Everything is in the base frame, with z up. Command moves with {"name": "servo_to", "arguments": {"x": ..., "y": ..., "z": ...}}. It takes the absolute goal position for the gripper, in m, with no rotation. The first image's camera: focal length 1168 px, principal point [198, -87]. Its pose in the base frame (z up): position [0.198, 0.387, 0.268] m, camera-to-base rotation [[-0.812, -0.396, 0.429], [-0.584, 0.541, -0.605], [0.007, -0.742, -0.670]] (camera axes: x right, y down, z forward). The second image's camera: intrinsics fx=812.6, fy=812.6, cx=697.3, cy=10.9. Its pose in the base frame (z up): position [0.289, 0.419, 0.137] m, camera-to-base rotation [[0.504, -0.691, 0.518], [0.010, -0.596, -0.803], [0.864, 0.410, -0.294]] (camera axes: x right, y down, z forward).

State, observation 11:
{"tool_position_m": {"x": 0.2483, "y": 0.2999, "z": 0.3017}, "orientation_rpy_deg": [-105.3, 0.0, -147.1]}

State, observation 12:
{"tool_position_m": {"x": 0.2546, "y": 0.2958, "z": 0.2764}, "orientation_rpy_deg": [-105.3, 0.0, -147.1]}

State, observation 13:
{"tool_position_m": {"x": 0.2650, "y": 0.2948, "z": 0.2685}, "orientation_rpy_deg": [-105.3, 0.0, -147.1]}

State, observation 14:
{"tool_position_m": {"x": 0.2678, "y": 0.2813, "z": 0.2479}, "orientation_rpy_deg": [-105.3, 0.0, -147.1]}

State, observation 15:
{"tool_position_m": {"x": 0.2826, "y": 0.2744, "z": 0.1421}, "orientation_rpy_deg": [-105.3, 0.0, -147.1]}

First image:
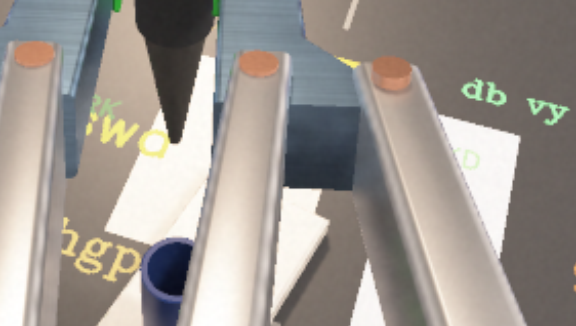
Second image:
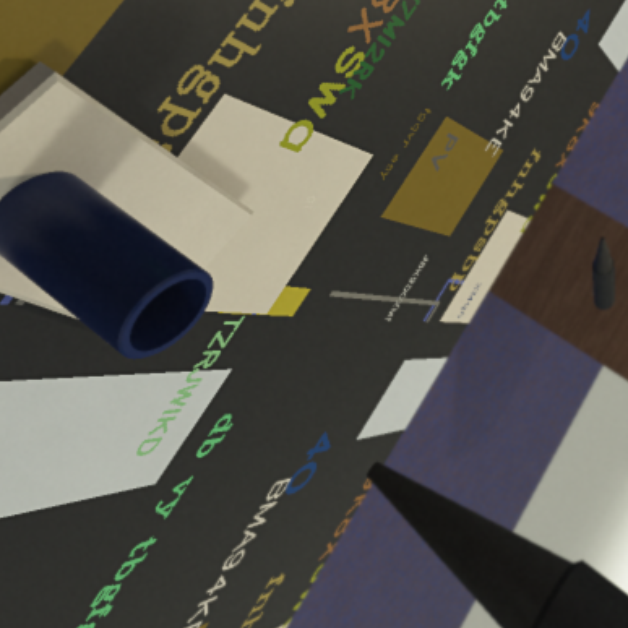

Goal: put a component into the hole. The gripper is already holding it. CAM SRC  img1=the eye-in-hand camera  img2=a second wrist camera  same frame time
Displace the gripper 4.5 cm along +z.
{"name": "servo_to", "arguments": {"x": 0.2826, "y": 0.2744, "z": 0.1871}}
